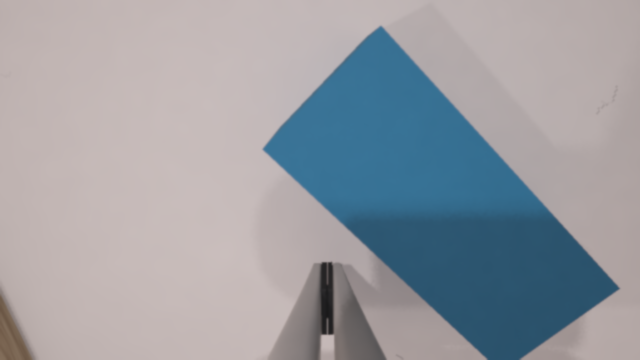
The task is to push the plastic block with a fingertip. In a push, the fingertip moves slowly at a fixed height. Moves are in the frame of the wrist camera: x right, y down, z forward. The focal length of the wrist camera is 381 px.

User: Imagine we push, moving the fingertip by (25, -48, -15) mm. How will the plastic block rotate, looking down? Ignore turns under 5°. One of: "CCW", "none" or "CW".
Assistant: CW
